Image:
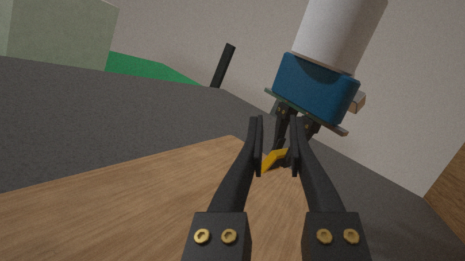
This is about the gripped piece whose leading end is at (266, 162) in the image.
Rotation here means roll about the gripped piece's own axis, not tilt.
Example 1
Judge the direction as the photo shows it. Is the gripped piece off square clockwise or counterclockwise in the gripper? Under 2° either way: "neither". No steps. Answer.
clockwise

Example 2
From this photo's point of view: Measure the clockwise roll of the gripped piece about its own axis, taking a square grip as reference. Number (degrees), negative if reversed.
18

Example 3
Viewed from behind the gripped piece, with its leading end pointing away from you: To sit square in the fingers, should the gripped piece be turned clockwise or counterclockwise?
clockwise
